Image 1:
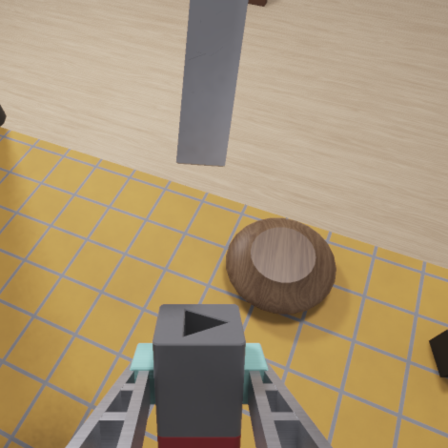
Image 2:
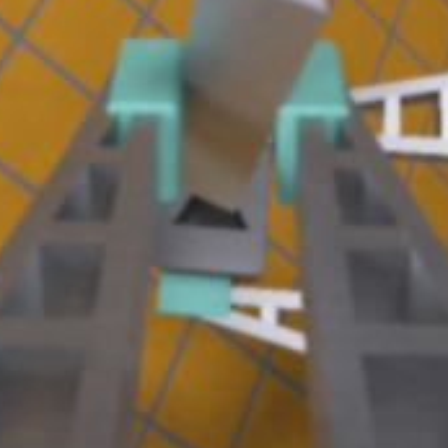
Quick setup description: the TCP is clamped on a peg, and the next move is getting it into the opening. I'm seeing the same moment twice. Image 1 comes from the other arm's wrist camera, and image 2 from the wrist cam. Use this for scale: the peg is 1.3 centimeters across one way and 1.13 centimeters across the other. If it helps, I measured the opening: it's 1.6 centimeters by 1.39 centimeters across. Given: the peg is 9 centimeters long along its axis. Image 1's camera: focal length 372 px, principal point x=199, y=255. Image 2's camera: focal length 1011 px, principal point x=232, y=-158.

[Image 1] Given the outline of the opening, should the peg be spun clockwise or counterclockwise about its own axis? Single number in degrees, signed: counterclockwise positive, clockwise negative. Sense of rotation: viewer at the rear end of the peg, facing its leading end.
18
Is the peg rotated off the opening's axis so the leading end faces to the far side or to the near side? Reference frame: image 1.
far side
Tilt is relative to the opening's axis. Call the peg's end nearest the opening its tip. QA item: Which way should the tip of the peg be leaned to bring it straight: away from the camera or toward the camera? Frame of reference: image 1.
The tip should be leaned 5° toward the camera.
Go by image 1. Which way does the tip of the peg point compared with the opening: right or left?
Left
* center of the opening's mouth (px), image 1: x=199, y=321
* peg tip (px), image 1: x=197, y=162
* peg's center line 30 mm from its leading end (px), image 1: x=212, y=33
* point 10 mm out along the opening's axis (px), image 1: x=199, y=293
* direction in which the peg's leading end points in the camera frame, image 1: [-0.11, 0.90, 0.43]
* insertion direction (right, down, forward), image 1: [0.00, 0.93, 0.36]
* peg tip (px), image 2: x=207, y=176
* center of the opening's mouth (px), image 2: x=212, y=203
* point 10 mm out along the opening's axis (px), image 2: x=211, y=198
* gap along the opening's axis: 48.8 mm
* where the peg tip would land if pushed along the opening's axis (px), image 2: x=210, y=205
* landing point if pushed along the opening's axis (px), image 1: x=198, y=321
